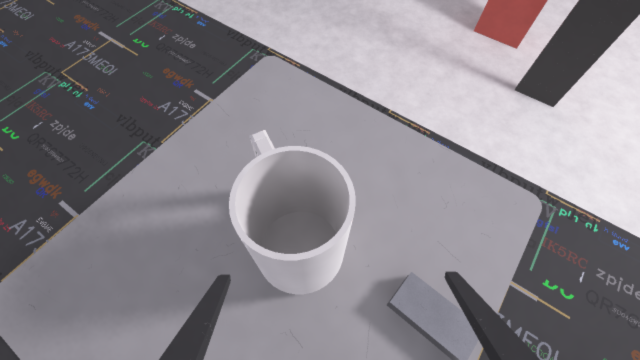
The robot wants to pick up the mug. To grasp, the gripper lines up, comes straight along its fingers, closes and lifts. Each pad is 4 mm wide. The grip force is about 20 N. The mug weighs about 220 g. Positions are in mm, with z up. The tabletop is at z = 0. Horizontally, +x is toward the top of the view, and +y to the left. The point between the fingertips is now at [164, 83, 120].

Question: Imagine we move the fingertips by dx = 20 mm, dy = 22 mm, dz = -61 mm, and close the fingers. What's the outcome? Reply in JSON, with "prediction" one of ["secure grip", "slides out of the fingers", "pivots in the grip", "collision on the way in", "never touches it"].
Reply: {"prediction": "slides out of the fingers"}
